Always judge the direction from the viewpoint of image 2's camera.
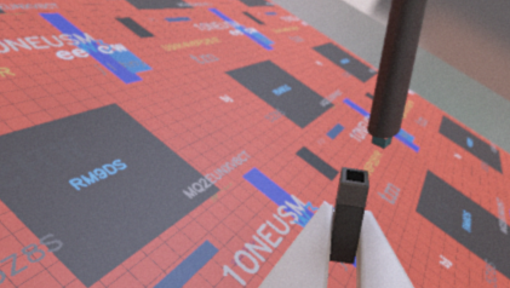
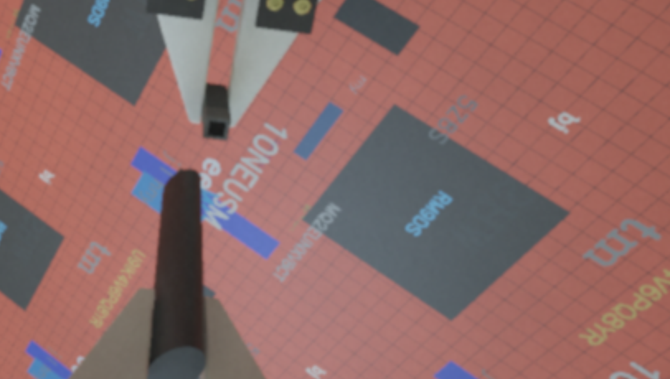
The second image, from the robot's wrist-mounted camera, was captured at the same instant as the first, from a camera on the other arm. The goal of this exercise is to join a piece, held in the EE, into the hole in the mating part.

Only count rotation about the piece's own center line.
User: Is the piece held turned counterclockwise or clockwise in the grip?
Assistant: clockwise
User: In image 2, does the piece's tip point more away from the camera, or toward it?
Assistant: away
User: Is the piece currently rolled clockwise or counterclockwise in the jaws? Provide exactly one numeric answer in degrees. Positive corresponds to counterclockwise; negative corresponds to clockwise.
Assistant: -32
